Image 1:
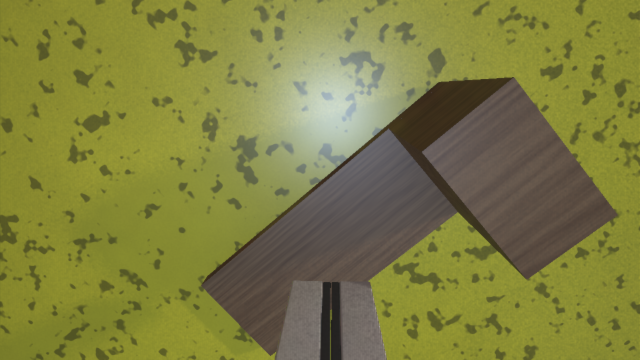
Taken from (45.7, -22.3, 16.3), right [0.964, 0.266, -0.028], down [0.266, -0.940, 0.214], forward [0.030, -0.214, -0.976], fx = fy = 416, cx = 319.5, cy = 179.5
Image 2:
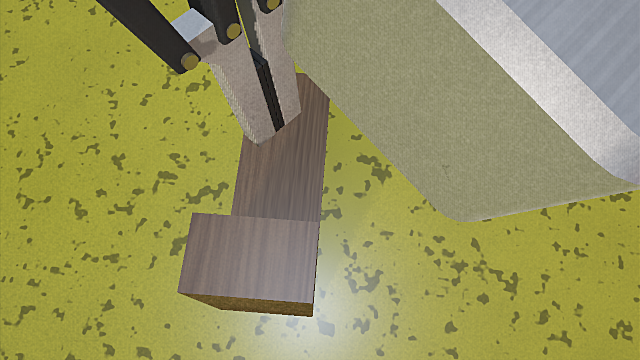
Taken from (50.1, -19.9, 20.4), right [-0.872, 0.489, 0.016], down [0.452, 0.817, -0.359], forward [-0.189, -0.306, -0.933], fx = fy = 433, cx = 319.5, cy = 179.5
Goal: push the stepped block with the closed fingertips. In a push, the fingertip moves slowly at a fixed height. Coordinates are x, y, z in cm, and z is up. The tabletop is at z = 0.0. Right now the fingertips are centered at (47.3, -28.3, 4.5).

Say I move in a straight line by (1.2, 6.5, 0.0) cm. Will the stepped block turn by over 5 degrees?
Yes.
